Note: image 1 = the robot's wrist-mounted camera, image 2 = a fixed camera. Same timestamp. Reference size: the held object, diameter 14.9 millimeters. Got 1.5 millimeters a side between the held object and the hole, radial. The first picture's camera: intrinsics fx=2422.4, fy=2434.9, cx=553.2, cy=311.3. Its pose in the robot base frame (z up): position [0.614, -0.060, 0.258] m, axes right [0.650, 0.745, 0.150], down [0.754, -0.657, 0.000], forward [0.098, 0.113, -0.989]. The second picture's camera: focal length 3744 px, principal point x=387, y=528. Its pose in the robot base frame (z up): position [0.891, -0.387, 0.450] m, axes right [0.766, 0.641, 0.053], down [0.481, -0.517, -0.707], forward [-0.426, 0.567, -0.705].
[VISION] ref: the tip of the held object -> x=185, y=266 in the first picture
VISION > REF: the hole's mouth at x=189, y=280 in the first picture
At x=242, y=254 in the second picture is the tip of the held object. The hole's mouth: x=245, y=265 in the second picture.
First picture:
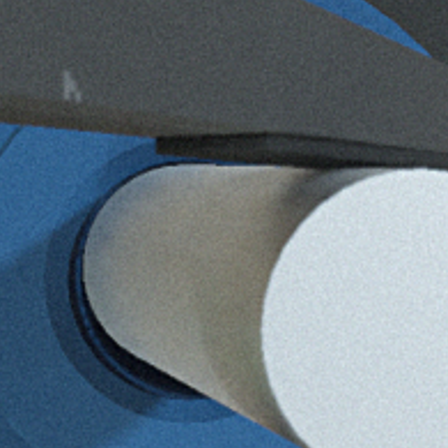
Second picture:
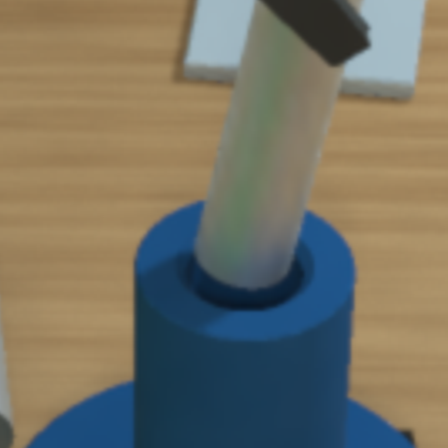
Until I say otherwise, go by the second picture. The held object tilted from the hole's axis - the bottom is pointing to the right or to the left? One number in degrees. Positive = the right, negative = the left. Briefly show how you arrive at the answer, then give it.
Bottom at x=242, y=254
30 mm back along its center line: x=281, y=106
If it were straight, that would be at x=247, y=98
The difference has a component of 33.9 px to the right
At about 6.85 px/mm, that's 33.9 / 6.85 = 4.9 mm
Its top leans asin(4.9 / 30) = 9° that way, so its bottom points to the left
Final answer: -9
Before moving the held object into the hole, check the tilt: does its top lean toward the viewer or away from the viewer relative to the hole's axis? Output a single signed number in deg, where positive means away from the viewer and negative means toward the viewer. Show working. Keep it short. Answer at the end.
If it were straight, the held object would be seen about 49° from end-on
It's seen about 48° from end-on
Its top leans 49 - 48 = 1° toward the viewer, so its bottom points away from the viewer
Final answer: -1
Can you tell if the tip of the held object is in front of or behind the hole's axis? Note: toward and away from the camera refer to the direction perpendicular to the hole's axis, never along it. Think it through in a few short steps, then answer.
Bottom at x=242, y=254, hole at x=245, y=265
Gap along the axis ≈ 1.4 mm
Pushed straight in, it lands at x=242, y=261
Its miss has a component of 4.0 px away from the viewer
Scale that way ≈ 4.32 px/mm
Offset = 4.0 / 4.32 = 0.9 mm
Final answer: behind
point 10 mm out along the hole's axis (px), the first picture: x=189, y=278
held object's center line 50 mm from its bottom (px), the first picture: x=331, y=306
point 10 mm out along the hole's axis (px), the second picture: x=246, y=214
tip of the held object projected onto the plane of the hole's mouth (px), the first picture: x=185, y=266
